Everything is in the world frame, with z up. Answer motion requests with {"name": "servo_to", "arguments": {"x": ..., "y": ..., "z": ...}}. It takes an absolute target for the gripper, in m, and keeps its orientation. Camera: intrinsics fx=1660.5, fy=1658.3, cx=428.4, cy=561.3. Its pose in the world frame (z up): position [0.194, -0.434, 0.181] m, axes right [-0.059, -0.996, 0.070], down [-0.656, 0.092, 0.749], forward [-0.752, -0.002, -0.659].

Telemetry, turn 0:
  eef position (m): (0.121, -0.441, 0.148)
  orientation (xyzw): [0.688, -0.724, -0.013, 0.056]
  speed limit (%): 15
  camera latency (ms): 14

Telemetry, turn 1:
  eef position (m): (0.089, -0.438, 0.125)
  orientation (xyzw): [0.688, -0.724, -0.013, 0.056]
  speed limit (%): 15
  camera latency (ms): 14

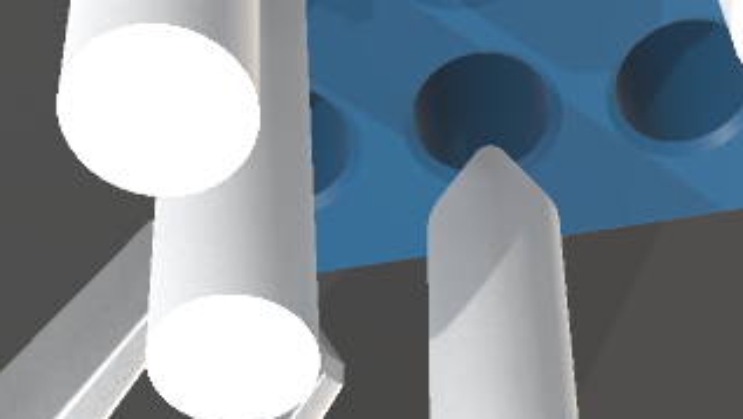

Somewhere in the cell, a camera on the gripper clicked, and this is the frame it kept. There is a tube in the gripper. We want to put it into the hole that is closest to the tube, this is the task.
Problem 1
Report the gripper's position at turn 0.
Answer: (0.121, -0.441, 0.148)

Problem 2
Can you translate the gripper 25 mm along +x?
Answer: {"name": "servo_to", "arguments": {"x": 0.114, "y": -0.438, "z": 0.125}}

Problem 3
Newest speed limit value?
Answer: 15%
